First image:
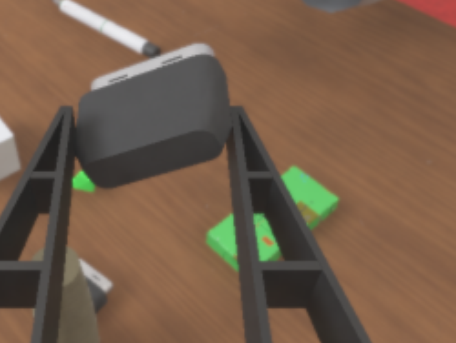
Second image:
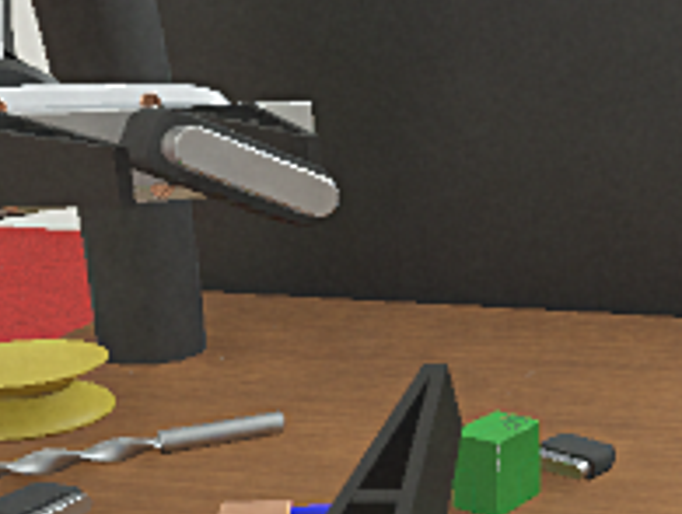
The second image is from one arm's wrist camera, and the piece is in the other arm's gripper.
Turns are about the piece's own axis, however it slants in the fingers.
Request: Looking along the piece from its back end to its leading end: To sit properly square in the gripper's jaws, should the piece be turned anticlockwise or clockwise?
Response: clockwise
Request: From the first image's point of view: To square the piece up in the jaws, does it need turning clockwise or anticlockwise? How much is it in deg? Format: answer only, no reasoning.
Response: clockwise, 25 degrees
